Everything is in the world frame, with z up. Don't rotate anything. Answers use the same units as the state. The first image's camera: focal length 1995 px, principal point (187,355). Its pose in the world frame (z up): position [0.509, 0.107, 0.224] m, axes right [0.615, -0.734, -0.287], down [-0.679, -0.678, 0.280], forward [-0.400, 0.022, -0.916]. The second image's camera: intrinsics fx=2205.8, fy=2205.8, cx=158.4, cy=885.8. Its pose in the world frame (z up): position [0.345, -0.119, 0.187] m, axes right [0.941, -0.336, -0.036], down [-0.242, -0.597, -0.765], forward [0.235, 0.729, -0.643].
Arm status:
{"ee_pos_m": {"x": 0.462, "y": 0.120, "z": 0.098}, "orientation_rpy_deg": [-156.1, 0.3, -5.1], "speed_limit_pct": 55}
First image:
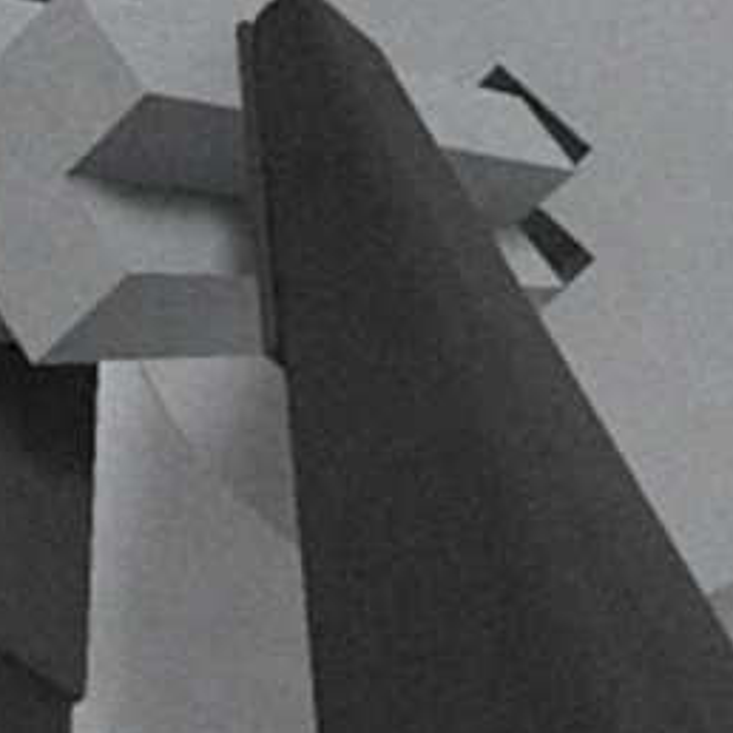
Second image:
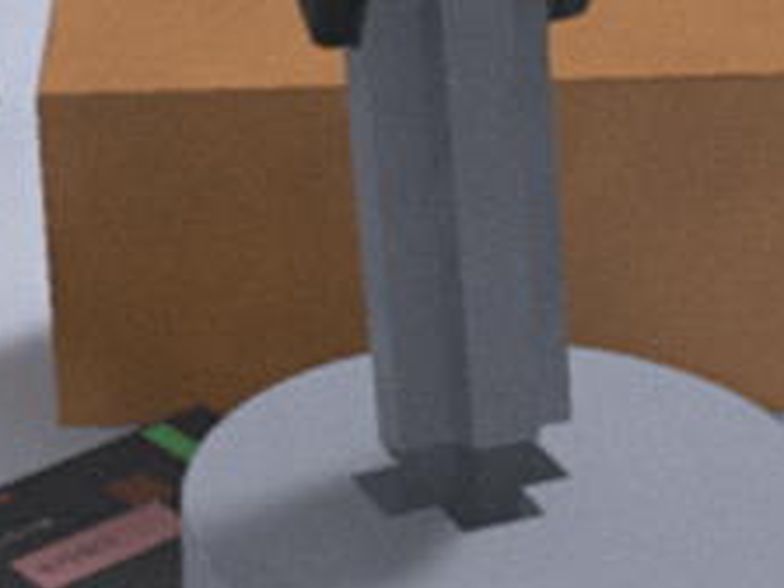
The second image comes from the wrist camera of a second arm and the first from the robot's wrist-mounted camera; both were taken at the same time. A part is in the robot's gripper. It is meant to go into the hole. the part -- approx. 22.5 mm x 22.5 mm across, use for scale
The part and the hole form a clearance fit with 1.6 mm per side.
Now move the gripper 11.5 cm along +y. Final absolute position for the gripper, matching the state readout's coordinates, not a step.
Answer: {"x": 0.462, "y": 0.235, "z": 0.098}

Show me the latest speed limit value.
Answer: 55%

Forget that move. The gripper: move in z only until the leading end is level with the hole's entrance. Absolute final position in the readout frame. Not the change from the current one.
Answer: {"x": 0.462, "y": 0.120, "z": 0.092}
